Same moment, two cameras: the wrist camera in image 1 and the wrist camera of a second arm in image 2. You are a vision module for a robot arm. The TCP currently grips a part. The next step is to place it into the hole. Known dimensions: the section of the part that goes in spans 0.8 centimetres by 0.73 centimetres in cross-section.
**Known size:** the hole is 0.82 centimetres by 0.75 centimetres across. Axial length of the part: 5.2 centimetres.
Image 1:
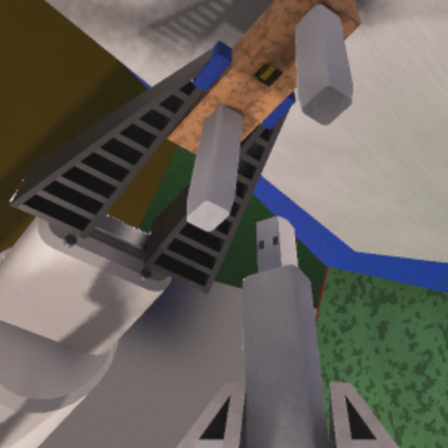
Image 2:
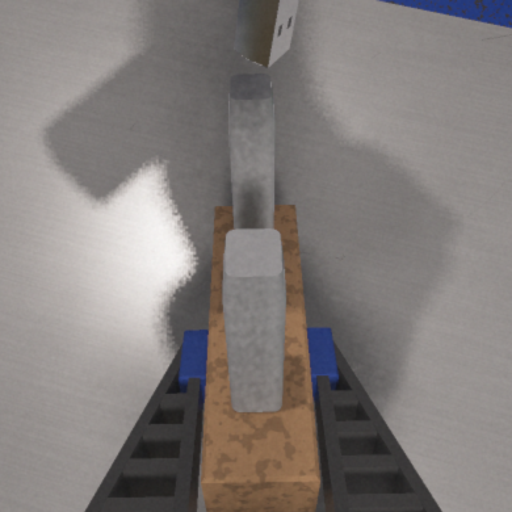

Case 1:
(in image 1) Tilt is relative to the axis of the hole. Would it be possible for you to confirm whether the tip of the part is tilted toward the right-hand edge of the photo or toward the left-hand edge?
It is tilted toward the left-hand edge.

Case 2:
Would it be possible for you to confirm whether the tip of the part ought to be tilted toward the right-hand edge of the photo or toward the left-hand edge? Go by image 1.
It ought to be tilted toward the right-hand edge.

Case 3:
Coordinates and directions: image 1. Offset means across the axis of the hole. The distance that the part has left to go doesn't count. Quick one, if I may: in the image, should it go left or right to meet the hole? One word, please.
left

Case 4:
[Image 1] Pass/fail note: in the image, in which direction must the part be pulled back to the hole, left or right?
Left

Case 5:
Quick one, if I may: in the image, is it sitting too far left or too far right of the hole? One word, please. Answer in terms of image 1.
right

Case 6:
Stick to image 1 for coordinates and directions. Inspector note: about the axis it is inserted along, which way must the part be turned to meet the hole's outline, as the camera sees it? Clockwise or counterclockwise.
counterclockwise

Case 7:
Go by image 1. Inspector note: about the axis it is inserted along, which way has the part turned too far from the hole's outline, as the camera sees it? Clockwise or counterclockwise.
clockwise

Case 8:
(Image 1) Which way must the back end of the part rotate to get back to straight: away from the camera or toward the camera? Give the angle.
Toward the camera, 8.3°

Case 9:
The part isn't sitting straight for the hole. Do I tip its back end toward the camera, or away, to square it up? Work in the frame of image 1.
Toward

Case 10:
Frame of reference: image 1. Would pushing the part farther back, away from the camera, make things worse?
No

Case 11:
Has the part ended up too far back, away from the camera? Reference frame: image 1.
No

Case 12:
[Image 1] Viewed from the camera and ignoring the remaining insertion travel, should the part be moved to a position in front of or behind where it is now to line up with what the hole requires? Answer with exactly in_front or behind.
behind
